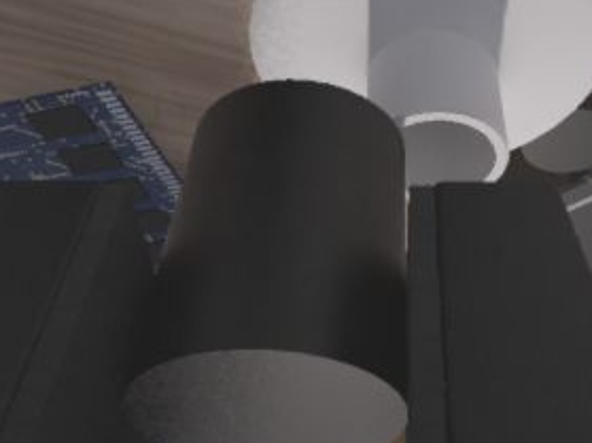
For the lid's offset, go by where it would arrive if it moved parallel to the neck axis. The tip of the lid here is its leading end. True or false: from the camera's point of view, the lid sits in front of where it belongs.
True

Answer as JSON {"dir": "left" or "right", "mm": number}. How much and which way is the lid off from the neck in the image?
{"dir": "left", "mm": 13.1}

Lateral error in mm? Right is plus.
-13.1 mm
